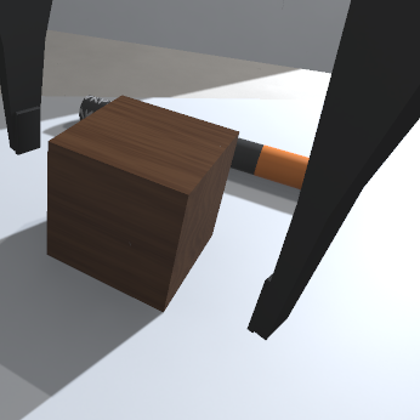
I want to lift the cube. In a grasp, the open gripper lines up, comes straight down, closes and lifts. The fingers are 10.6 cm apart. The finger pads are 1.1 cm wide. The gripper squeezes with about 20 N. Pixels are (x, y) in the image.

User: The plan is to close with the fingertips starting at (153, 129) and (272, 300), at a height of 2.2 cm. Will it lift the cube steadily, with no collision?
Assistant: No.
